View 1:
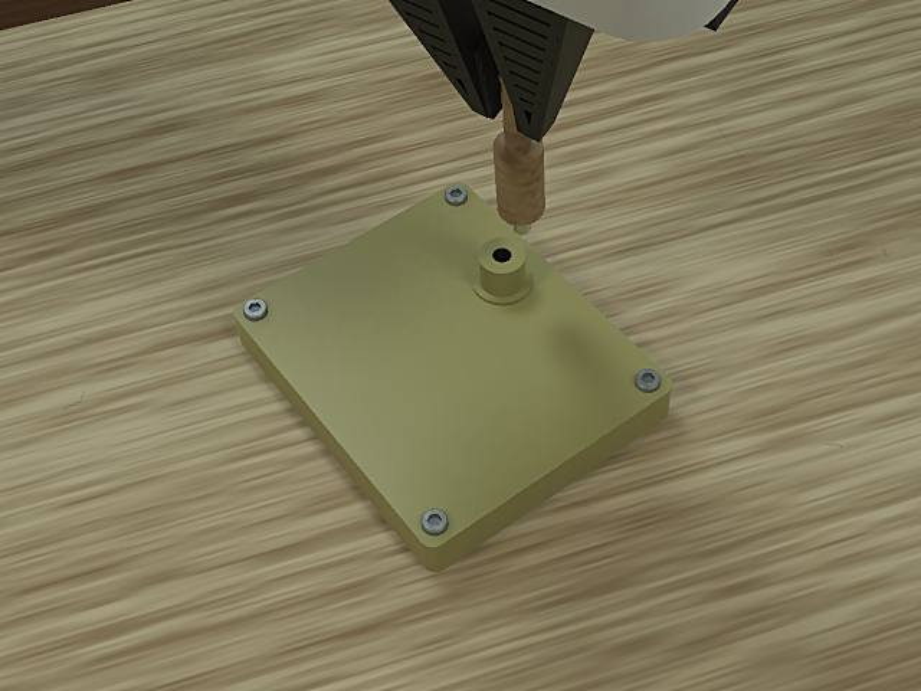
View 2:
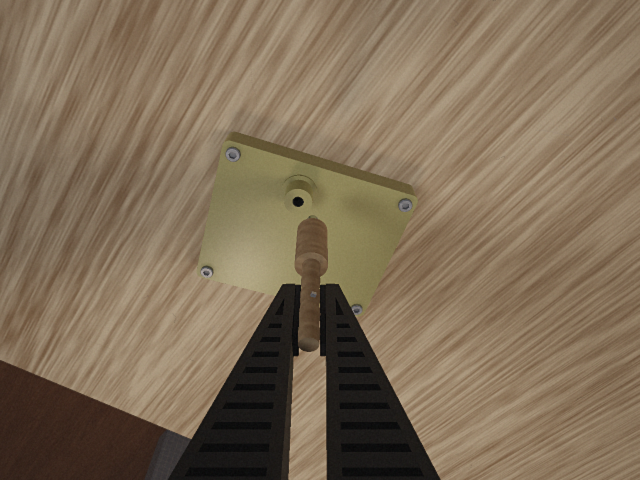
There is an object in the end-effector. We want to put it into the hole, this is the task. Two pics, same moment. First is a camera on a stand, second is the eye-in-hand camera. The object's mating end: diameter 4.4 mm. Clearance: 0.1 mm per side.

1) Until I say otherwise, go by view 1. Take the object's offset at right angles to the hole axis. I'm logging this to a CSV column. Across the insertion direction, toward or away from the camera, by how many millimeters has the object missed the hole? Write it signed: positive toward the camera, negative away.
4.3

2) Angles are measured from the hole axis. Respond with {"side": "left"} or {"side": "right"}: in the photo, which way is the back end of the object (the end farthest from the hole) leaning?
{"side": "left"}

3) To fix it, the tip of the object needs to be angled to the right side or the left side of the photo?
It needs to be angled to the left side.

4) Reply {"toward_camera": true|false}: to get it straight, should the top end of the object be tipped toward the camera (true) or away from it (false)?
{"toward_camera": false}

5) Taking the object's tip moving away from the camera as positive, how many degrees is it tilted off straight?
3°

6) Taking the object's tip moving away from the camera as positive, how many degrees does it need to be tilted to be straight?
-3°

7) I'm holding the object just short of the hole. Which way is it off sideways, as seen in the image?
Right.
